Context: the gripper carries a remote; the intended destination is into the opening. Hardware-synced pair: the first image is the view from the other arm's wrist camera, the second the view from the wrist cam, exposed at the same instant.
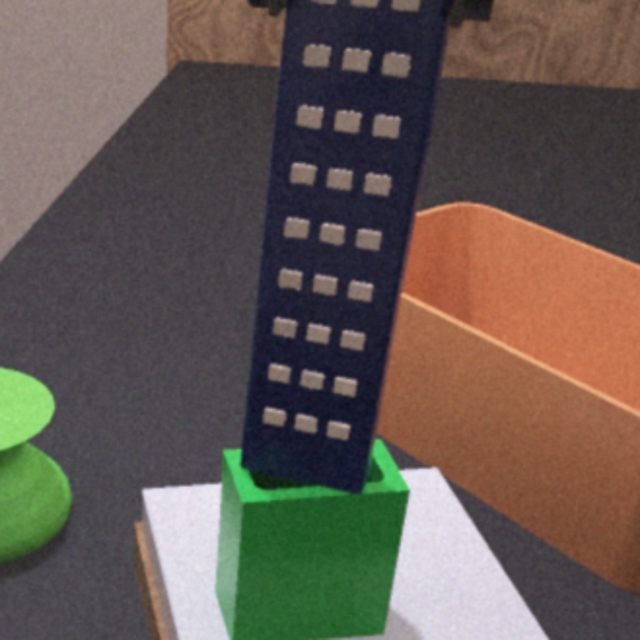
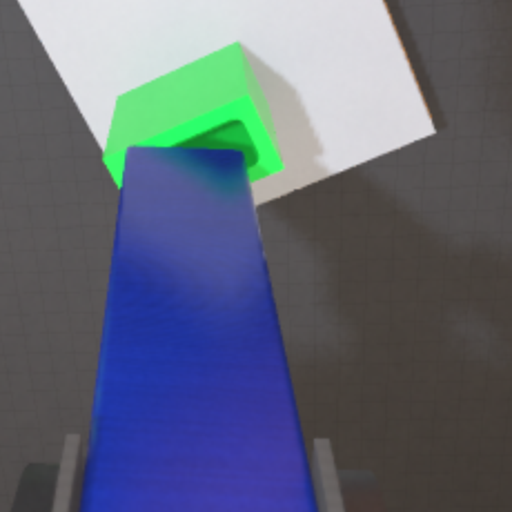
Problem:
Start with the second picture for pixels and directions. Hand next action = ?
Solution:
Turn the remote 28.6° counterclockwise, as seen from its back end. Move the remote 2.4 mm right and 1.3 mm closer to the camera. Then slide it straight in.
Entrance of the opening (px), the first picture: [314, 469]
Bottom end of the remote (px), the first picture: [304, 469]
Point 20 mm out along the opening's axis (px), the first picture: [322, 401]
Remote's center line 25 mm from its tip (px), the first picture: [316, 382]
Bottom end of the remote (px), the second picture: [184, 169]
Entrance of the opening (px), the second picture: [193, 163]
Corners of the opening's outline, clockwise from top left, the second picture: [124, 165], [240, 115], [263, 162], [148, 210]
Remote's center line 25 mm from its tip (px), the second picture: [185, 212]
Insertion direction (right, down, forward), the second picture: [0.06, -0.39, 0.92]
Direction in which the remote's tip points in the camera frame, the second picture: [0.04, -0.38, 0.93]
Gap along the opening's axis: 0.5 mm
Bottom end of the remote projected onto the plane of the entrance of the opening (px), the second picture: [184, 168]
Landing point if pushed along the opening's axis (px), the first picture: [304, 470]
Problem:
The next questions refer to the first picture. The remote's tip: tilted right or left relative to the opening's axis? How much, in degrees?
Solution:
1.3° left
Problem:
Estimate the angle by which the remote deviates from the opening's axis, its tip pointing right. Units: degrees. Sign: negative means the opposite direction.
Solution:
-1.3
